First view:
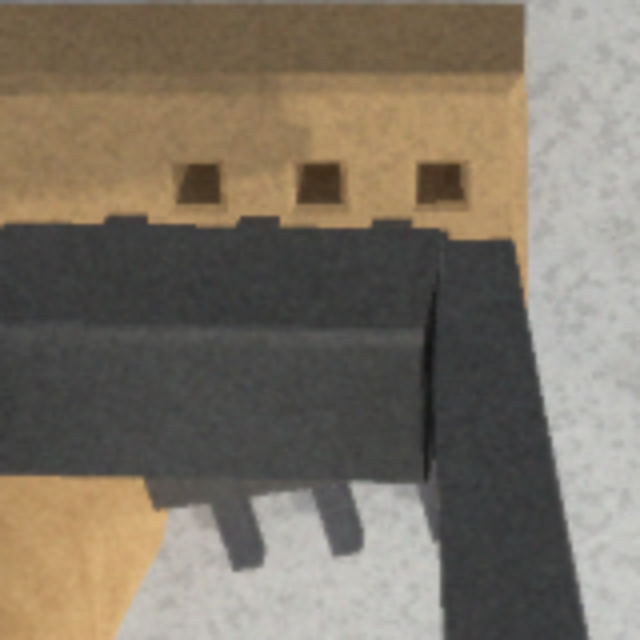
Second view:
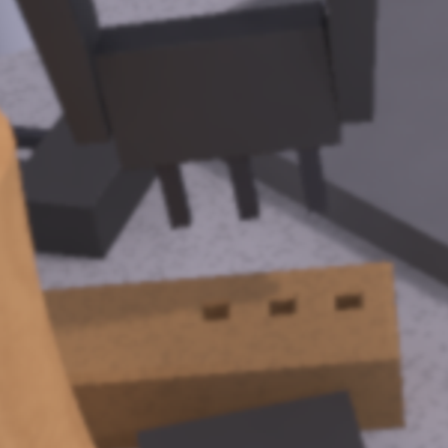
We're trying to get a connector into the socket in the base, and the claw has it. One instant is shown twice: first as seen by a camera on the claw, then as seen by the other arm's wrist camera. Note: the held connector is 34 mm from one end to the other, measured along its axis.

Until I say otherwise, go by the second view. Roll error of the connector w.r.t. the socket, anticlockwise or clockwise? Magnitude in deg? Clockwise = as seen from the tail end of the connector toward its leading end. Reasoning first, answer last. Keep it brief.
Across its leading end, its midline runs from (171, 225) to (328, 206)
Matched to the socket, that would run from (171, 225) to (328, 206)
So it's rolled about 0°
=> 0°
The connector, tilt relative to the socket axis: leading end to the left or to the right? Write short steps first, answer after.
Leading end at (250, 215)
30 mm back along its center line: (215, 50)
If it were straight, that would be at (222, 62)
The difference has a component of 5.8 px to the left
At about 6.19 px/mm, that's 5.8 / 6.19 = 0.9 mm
Its tail end leans asin(0.9 / 30) = 2° that way, so its leading end points to the right
=> Right
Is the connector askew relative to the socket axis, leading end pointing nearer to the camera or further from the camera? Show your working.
If it were straight, the connector would be seen about 55° from end-on
It's seen about 65° from end-on
Its tail end leans 65 - 55 = 10° further from the camera, so its leading end points nearer to the camera
=> Nearer
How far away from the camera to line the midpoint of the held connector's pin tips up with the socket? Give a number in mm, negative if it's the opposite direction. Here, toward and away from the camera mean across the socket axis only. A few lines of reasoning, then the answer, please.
The second view: leading end at (250, 215), socket at (280, 304)
The first view: leading end at (261, 234), socket at (317, 186)
Let g be the gap along the axis, d the offset away from the second view's camera, and s the offset to the right in the second view
s ≈ -2.6 mm
In the second view it looks 16.0 mm out along the axis: 0.79 g + 0.61 d = 16.0
In the first view it looks 5.2 mm out along the axis: 0.5 g - 0.81 d - 0.29 s = 5.2
Solving: g = 16.6 mm, d = 4.7 mm
=> -4.7
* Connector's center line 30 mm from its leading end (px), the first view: (190, 381)
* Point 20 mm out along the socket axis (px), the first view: (295, 296)
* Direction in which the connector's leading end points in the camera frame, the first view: [0.03, -0.39, 0.92]
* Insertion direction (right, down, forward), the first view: [-0.02, -0.52, 0.85]
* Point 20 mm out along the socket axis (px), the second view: (264, 212)
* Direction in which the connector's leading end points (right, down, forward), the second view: [0.09, 0.79, 0.61]
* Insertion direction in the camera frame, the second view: [0.03, 0.69, 0.72]
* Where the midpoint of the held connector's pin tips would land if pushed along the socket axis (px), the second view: (263, 291)
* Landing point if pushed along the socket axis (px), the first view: (282, 147)
